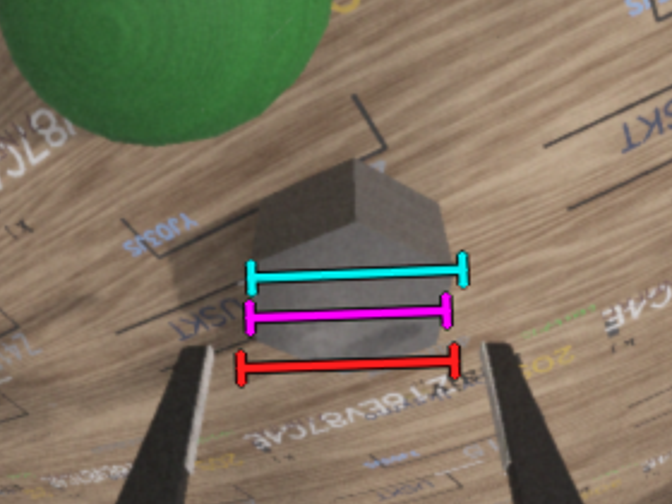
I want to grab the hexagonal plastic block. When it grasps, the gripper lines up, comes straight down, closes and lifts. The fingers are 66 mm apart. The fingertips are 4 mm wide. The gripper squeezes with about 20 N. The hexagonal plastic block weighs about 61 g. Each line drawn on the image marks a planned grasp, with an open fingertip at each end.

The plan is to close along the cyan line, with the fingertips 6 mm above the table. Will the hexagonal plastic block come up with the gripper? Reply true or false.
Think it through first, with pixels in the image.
Open fingertips: (251, 278) and (462, 269)
Way in: clear.
The fingers overlap it by 23 mm from their tips.
Width at the pads: 52 mm
Once gripped, the pads press on it head-on.
Weight: about 61 g
Center of mass: (349, 272), 9 mm horizontally from the middle of where it's gripped
The pads can hold that.
Answer: true
